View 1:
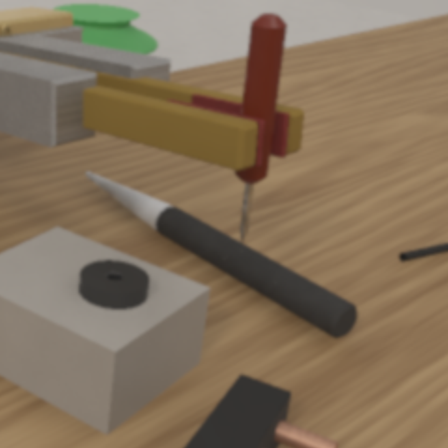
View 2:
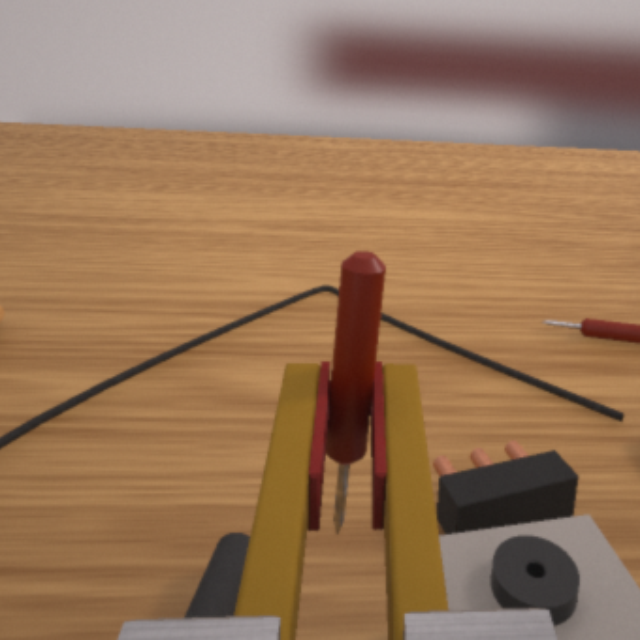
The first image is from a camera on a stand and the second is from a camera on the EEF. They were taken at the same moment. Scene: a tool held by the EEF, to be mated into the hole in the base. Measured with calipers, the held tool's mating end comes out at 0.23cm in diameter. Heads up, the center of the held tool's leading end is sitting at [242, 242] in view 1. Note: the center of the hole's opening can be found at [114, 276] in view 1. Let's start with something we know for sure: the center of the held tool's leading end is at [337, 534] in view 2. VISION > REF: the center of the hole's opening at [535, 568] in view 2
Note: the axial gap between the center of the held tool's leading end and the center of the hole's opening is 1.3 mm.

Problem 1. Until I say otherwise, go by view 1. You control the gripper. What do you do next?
Tilt the tool's top 2° to the far side, pivoting on its tip. Shift the tool 30.5 mm left and 26.1 mm to the near side. Then slide it straight in.
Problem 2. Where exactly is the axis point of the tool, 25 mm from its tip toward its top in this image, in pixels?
[253, 154]
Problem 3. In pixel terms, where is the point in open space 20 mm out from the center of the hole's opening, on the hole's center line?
[121, 200]
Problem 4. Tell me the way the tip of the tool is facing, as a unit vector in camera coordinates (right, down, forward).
[0.00, 0.91, 0.42]
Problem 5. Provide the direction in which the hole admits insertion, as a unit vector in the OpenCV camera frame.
[-0.04, 0.92, 0.39]
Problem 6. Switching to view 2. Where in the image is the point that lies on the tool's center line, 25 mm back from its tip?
[348, 425]
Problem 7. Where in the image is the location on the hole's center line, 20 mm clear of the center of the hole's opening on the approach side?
[546, 480]
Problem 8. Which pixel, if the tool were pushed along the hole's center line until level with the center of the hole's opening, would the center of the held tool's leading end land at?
[337, 539]
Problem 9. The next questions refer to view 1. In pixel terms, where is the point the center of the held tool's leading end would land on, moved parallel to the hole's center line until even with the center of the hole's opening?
[241, 246]
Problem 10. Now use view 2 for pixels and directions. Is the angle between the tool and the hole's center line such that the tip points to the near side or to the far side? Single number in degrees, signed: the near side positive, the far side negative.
1
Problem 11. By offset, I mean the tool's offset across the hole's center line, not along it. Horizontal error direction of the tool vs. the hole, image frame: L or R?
L
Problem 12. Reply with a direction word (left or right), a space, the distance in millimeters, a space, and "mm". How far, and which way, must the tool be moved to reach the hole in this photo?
right 40.2 mm
